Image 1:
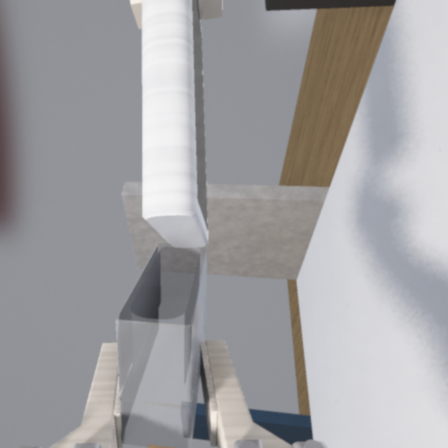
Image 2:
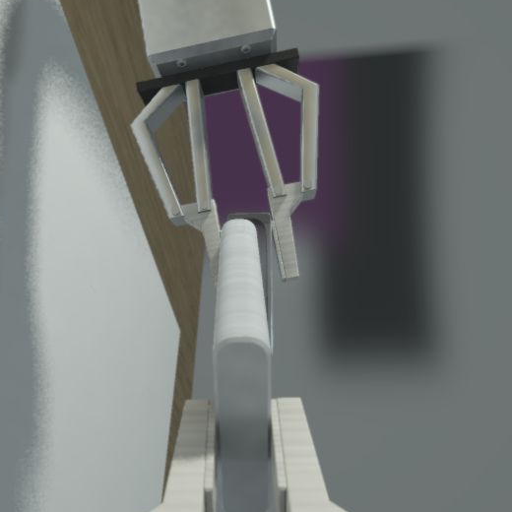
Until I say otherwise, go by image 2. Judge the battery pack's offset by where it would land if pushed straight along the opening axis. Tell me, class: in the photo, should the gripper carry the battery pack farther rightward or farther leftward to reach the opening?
It should carry it farther rightward.
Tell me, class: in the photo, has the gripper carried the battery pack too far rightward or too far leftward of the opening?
It has carried it too far leftward.
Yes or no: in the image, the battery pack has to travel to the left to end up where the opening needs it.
No
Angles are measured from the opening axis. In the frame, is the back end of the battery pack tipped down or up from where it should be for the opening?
down
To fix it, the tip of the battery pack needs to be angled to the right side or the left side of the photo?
It needs to be angled to the right side.
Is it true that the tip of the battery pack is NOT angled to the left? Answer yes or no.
no
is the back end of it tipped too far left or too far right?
right
